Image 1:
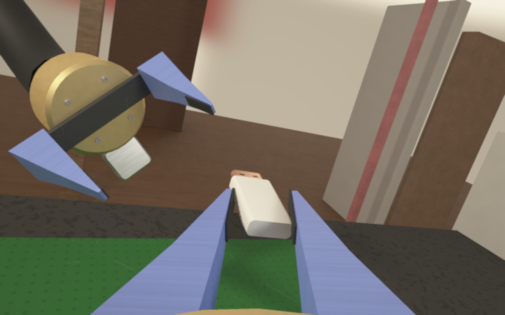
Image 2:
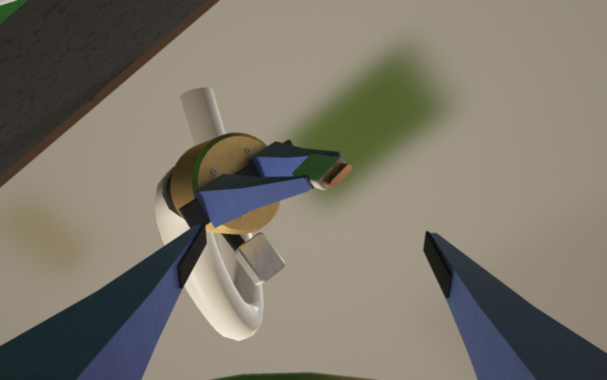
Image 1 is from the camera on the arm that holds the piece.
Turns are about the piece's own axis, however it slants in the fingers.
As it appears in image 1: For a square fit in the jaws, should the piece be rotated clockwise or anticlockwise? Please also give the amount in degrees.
15.3 degrees anticlockwise

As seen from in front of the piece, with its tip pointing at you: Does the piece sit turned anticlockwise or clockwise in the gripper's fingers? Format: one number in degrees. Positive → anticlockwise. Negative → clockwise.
15.3

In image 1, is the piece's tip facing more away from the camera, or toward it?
away
